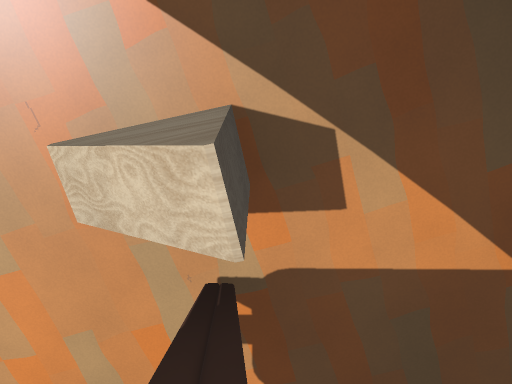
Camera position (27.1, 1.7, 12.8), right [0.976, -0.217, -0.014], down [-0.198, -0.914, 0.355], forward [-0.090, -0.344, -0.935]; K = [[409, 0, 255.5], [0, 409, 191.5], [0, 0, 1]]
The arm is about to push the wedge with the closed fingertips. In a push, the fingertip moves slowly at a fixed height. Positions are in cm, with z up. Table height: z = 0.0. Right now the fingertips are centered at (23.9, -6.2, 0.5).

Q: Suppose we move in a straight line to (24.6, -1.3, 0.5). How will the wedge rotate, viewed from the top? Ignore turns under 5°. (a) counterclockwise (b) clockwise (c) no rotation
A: a

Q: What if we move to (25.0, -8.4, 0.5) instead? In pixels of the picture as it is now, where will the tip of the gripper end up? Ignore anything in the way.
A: (264, 334)

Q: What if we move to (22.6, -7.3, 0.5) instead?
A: (194, 321)

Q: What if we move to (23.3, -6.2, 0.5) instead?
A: (202, 292)
